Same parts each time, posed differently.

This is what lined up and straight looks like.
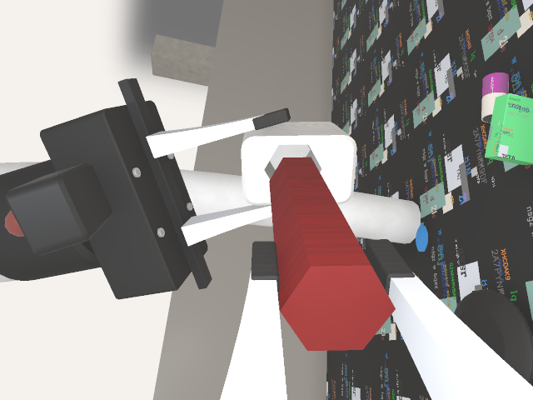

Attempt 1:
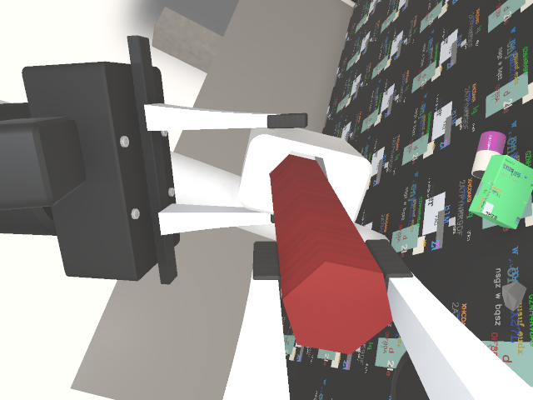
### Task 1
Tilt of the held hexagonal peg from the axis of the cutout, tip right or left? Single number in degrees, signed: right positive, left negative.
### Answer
0
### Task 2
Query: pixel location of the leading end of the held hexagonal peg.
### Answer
(296, 180)
